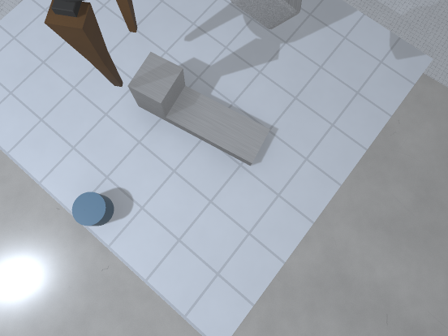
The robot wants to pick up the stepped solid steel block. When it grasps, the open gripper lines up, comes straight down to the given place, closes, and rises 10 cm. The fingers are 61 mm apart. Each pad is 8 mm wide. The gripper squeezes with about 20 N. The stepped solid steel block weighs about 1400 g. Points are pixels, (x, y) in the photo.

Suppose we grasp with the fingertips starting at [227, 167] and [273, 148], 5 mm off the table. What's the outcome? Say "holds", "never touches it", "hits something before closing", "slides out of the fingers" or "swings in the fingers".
slides out of the fingers
